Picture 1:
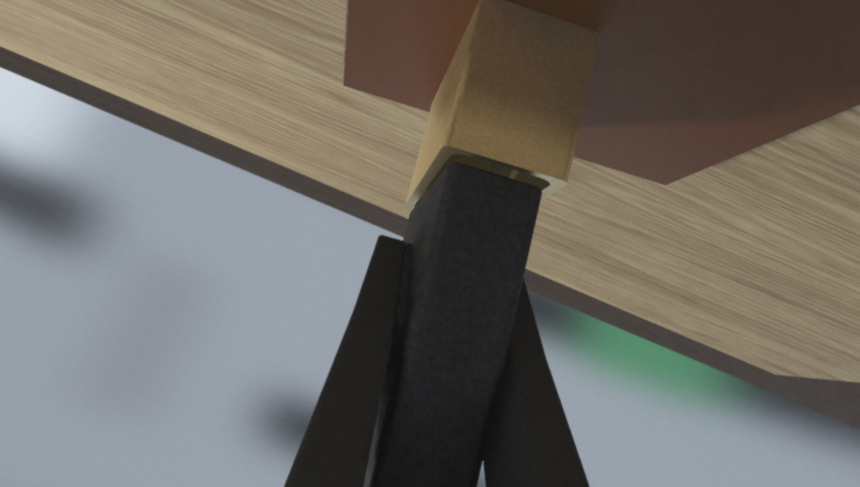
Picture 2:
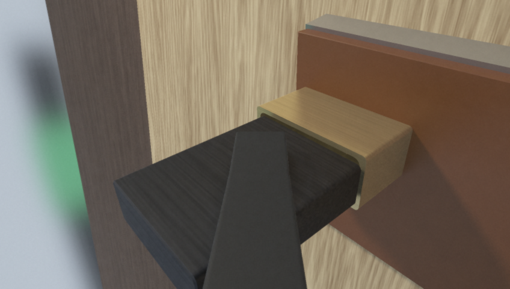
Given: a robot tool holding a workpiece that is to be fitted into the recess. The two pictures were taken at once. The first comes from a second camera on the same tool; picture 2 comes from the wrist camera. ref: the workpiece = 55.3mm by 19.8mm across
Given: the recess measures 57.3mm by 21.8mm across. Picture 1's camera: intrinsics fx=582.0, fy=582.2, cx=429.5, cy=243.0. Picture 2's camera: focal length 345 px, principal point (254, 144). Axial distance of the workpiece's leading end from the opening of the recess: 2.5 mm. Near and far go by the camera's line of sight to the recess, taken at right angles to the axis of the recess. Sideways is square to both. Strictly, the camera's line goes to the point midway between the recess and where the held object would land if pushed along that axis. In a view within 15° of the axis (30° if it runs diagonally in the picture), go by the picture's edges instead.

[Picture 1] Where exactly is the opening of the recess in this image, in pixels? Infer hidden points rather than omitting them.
(470, 197)
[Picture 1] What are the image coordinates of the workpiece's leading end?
(465, 202)
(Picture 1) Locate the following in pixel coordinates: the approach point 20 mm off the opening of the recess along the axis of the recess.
(451, 275)
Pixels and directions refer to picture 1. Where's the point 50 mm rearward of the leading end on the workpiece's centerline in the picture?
(414, 410)
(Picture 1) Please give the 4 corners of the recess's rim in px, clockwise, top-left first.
(452, 151), (555, 182), (482, 228), (412, 208)
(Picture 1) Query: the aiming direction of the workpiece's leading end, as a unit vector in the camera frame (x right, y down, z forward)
[0.24, -0.95, 0.18]
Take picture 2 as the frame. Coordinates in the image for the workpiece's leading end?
(305, 156)
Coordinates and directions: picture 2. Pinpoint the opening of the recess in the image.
(303, 153)
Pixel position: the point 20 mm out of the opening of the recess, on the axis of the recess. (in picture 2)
(270, 172)
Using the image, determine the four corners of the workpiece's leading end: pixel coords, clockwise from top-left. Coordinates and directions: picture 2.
(263, 115), (361, 166), (354, 204), (263, 148)
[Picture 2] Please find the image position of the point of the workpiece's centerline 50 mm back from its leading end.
(209, 210)
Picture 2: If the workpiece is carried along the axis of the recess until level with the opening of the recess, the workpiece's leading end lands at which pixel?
(309, 153)
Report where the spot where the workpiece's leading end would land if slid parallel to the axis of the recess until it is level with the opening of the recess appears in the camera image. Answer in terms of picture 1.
(467, 192)
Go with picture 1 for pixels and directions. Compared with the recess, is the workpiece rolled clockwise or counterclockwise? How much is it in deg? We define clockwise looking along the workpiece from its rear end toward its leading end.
clockwise, 1°
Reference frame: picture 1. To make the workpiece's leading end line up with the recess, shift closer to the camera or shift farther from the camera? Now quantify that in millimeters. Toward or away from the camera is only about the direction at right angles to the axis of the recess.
farther, 4 mm
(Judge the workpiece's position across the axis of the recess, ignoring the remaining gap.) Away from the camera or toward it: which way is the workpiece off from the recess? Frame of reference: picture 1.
toward
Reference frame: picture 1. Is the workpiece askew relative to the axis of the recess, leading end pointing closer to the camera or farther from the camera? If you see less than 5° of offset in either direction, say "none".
none
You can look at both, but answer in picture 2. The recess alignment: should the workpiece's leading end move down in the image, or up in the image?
up
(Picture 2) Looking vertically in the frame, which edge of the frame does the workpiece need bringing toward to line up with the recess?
The top edge
